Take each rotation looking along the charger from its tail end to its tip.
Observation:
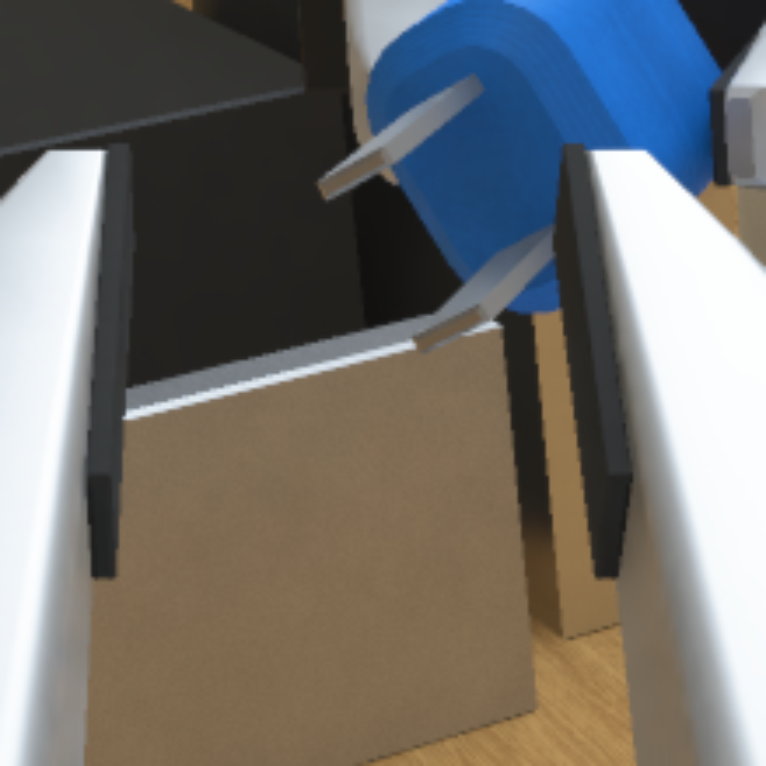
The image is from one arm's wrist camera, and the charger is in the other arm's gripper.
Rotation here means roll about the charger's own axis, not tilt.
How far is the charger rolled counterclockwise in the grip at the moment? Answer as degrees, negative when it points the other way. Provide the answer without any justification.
-28

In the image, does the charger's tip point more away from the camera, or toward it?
Toward
